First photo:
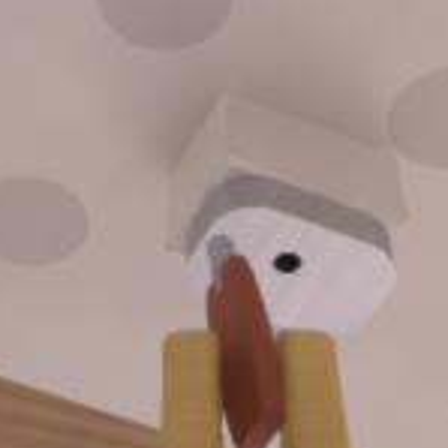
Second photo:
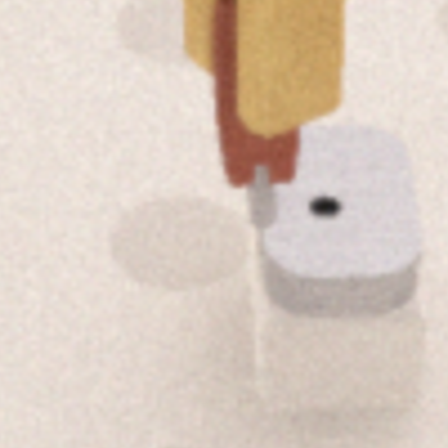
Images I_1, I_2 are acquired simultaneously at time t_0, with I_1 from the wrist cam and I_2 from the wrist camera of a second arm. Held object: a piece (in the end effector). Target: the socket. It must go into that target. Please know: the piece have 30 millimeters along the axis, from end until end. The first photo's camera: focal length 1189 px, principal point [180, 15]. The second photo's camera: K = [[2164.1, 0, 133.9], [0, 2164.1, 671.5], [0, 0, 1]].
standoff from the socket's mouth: 12 mm
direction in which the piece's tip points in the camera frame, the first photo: [-0.13, -0.54, 0.83]
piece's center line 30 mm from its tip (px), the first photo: [260, 432]
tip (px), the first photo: [219, 244]
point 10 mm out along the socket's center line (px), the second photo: [328, 146]
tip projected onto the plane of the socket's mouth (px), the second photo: [260, 294]

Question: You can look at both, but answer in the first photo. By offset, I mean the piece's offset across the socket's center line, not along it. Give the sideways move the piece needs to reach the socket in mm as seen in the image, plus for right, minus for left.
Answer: +9 mm

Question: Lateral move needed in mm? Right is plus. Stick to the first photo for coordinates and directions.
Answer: 9 mm
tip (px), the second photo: [262, 220]
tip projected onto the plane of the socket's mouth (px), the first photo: [217, 182]
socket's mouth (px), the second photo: [325, 206]
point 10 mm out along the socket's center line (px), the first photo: [292, 313]

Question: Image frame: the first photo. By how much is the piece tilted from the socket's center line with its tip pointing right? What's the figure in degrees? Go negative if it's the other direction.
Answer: -7

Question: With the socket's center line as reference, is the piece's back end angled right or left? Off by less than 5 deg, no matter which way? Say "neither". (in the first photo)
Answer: right

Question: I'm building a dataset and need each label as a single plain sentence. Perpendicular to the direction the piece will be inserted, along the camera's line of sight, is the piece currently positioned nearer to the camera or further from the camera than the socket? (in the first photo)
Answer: It is positioned nearer to the camera.
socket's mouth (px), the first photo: [287, 262]
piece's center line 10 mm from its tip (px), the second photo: [259, 150]
